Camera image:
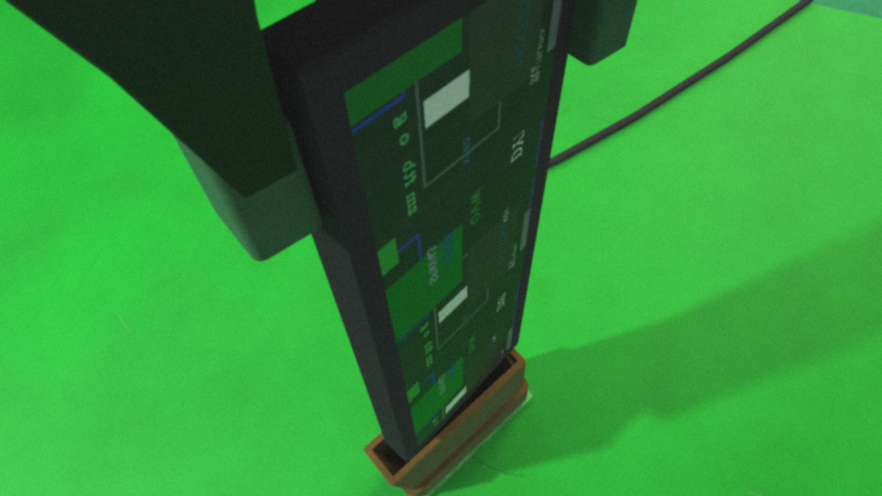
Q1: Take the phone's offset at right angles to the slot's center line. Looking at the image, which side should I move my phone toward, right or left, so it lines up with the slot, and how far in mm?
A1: Left, 3.3 mm

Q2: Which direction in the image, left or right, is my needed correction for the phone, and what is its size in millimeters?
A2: Left, 3.3 mm

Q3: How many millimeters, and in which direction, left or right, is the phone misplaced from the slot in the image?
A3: 3.3 mm, right

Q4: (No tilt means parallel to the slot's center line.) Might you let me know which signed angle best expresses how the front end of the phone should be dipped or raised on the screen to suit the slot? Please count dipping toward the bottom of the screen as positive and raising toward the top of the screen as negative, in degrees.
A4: -12°

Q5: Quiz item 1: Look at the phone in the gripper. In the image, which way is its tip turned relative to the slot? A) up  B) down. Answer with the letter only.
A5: B

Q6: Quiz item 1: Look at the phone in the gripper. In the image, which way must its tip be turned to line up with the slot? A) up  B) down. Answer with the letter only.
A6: A

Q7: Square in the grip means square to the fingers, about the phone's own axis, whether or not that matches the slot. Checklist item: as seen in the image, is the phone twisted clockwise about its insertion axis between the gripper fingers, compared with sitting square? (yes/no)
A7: No

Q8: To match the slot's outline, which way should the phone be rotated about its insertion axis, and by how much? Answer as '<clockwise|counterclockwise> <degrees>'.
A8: clockwise 7

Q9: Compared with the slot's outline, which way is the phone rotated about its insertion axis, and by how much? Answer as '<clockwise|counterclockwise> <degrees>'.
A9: counterclockwise 7

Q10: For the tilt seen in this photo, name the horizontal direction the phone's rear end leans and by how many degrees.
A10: Right, 4°

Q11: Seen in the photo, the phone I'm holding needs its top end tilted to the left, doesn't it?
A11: Yes

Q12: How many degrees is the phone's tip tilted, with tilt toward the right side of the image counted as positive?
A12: -4°

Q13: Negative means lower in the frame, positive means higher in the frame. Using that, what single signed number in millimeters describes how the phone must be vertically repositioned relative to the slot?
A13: -3.2 mm
